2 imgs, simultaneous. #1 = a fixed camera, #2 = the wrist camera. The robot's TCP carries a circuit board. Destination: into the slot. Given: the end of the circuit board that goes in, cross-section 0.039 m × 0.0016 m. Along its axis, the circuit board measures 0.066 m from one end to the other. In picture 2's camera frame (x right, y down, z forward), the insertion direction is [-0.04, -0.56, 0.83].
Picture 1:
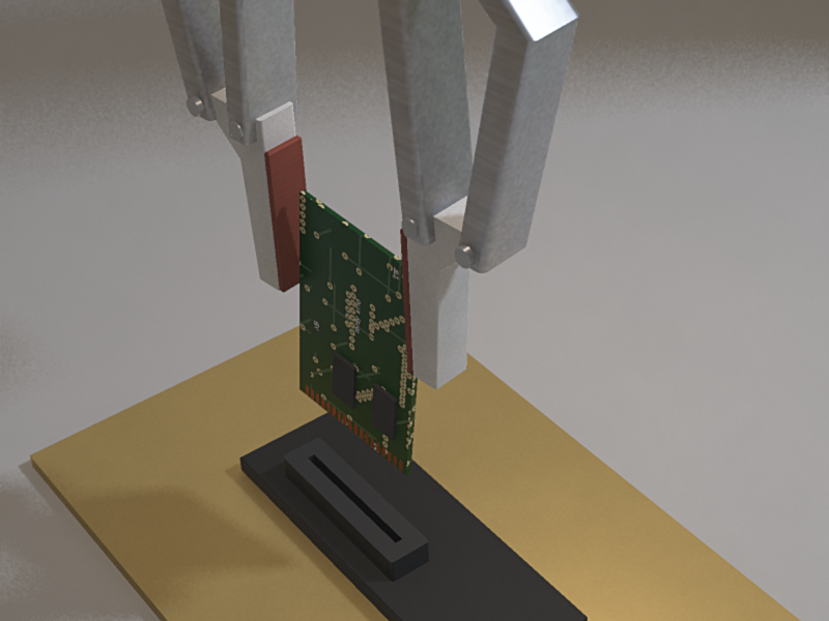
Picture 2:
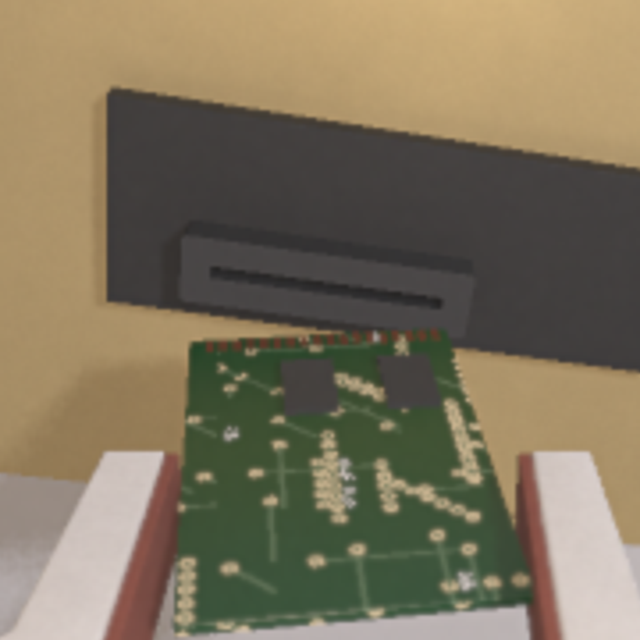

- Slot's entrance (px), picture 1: [353, 497]
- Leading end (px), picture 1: [353, 430]
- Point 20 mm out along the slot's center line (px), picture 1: [348, 440]
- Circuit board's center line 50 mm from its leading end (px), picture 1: [358, 285]
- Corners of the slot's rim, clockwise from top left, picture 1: [307, 457], [314, 454], [402, 539], [395, 543]
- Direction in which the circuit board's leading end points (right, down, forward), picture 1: [-0.05, 0.72, 0.70]
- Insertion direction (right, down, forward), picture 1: [0.04, 0.78, 0.62]
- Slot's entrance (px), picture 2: [327, 288]
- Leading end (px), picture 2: [319, 338]
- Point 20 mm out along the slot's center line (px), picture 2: [319, 341]
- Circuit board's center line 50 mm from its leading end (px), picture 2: [347, 529]
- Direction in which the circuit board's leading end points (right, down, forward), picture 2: [-0.16, -0.56, 0.81]
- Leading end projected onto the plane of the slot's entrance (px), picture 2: [328, 279]
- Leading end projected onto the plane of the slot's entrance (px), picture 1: [359, 494]

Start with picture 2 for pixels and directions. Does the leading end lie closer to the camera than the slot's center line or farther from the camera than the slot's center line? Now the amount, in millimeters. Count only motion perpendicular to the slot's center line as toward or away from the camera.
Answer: Closer, 2 mm

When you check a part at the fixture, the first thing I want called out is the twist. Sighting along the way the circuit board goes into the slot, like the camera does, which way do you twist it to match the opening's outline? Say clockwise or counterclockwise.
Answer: clockwise

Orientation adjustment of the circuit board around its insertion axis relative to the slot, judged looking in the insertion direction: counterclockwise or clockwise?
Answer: clockwise
